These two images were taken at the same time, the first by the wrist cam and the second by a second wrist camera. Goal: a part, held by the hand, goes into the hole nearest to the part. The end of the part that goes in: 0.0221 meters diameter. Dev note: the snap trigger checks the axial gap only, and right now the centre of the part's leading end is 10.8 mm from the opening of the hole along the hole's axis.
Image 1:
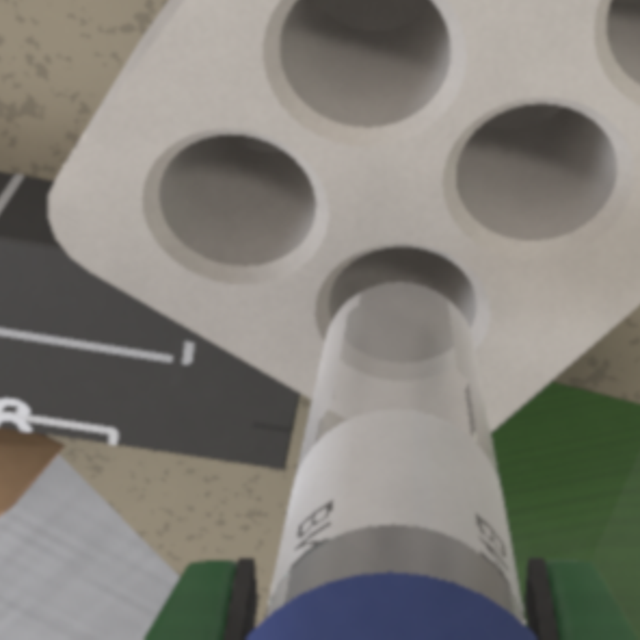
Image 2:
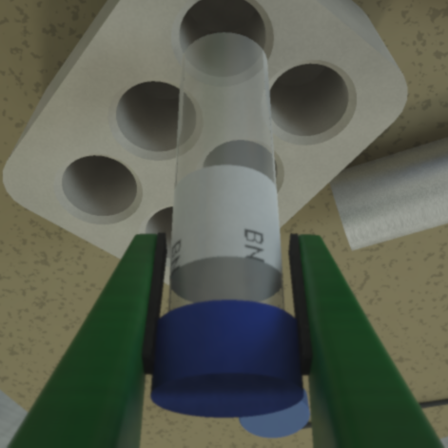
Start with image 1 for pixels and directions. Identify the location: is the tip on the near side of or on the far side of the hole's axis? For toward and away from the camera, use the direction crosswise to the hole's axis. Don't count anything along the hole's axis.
Near side
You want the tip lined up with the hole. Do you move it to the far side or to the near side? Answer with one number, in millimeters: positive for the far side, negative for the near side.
+2.1
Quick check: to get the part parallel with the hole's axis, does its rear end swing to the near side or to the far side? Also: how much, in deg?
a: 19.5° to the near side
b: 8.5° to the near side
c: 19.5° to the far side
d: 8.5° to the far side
c
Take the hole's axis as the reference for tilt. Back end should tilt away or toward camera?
away
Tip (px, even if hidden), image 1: (399, 352)
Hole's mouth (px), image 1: (402, 315)
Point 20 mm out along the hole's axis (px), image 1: (401, 409)
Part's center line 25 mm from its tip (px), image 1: (398, 434)
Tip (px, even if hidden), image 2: (224, 63)
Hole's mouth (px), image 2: (222, 39)
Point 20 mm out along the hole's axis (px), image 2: (223, 70)
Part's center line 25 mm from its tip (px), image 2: (225, 138)
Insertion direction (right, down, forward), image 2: [-0.02, -0.55, 0.83]
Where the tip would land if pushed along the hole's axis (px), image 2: (224, 47)
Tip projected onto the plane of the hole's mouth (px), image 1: (400, 304)
